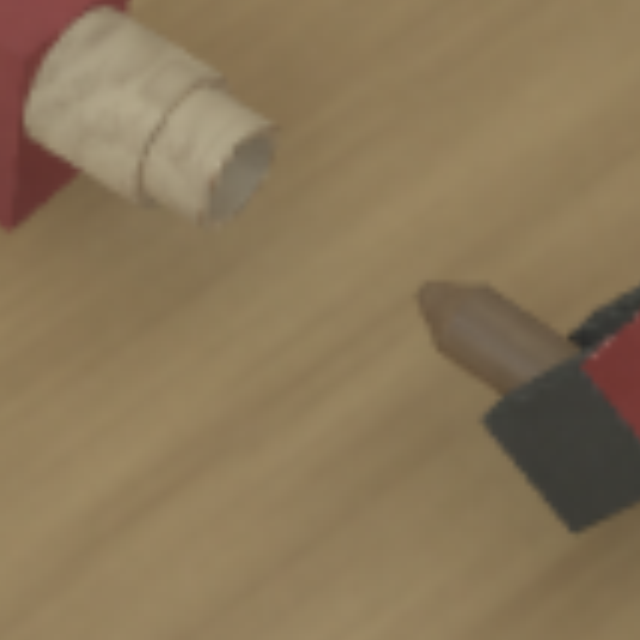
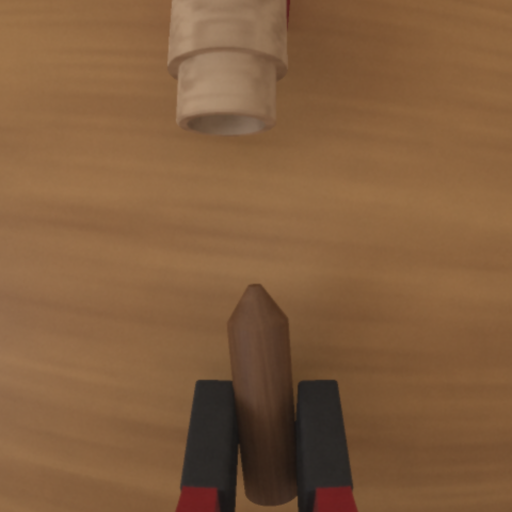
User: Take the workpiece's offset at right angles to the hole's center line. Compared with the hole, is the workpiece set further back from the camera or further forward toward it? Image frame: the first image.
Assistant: Further back
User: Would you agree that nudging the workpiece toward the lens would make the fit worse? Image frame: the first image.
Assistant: No
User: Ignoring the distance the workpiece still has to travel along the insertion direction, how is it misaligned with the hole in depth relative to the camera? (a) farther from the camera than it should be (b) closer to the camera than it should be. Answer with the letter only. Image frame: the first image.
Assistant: a
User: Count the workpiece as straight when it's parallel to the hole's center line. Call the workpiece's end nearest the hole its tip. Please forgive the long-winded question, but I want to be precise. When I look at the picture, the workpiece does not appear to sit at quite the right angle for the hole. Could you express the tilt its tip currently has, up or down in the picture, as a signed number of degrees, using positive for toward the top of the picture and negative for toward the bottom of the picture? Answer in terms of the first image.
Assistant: +2.3°
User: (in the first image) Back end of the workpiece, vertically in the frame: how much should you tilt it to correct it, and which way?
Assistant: 2.3°, up
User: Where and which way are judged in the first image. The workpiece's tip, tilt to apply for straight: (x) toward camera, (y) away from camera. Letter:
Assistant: y
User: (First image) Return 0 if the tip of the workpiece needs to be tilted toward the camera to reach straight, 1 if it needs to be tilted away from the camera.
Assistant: 1
